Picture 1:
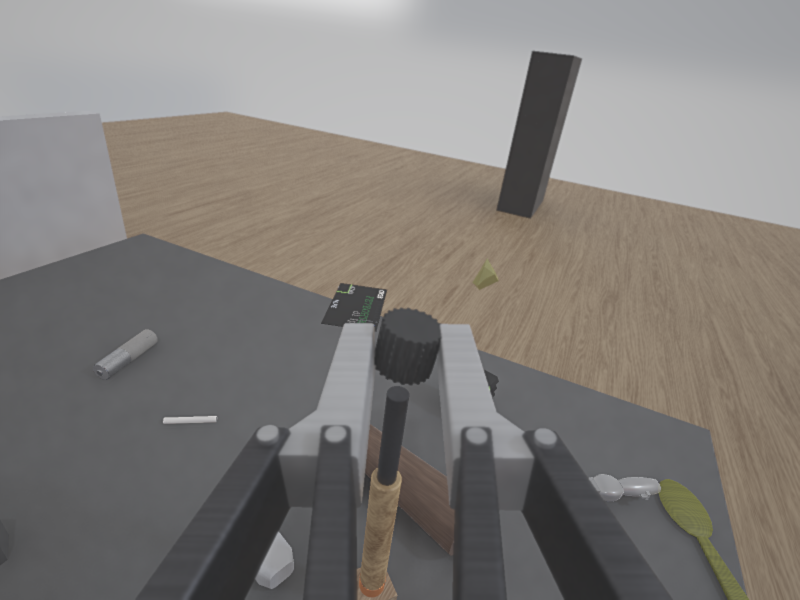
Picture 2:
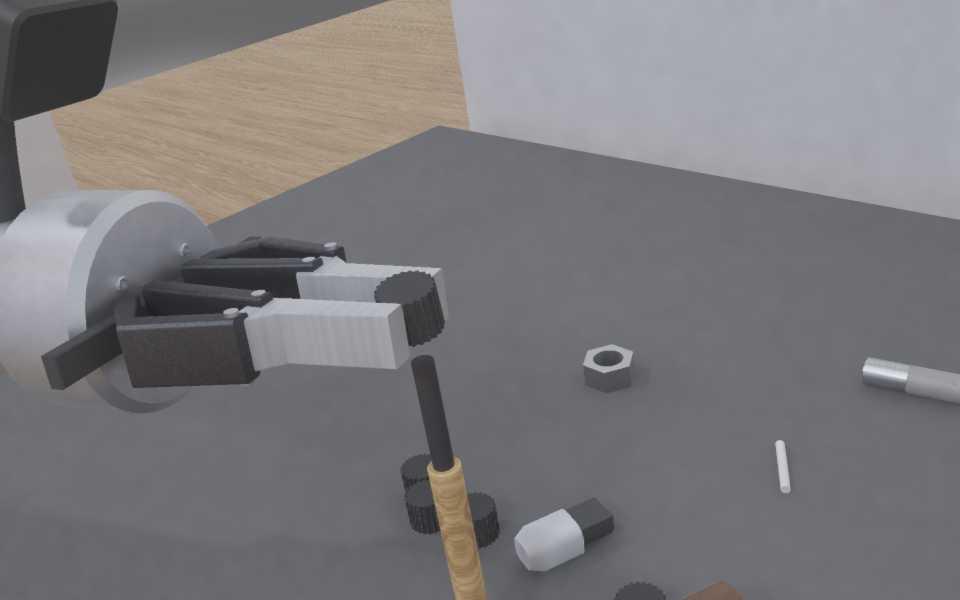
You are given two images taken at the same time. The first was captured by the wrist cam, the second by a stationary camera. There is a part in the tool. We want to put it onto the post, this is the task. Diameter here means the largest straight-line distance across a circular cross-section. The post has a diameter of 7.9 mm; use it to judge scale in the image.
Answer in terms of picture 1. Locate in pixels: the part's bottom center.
(402, 365)
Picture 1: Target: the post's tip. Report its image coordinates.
(398, 393)
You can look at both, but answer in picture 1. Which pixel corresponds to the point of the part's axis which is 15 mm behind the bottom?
(412, 327)
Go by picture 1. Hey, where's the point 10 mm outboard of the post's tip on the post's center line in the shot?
(401, 371)
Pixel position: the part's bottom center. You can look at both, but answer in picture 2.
(415, 328)
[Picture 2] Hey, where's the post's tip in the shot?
(422, 361)
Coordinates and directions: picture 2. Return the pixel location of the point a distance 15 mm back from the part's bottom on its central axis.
(405, 290)
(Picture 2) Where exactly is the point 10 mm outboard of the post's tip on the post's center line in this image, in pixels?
(417, 335)
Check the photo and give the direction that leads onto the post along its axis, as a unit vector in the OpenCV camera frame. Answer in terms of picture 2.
[0.15, 0.87, 0.47]
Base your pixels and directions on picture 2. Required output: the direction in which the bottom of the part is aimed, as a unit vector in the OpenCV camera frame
[0.18, 0.81, 0.56]
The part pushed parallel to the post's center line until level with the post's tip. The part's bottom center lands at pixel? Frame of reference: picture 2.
(422, 361)
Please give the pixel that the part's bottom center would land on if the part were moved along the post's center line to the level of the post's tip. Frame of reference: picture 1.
(398, 393)
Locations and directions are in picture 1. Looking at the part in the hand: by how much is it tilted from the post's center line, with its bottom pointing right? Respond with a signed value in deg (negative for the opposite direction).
-6
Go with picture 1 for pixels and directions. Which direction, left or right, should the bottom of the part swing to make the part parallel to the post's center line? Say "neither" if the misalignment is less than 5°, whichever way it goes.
Right
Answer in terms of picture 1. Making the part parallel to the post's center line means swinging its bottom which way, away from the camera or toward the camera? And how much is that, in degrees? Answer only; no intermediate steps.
Away, 1°
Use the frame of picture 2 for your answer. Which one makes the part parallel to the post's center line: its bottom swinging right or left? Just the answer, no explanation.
Left
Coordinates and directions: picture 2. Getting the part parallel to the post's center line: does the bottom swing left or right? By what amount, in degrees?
Left, 3°
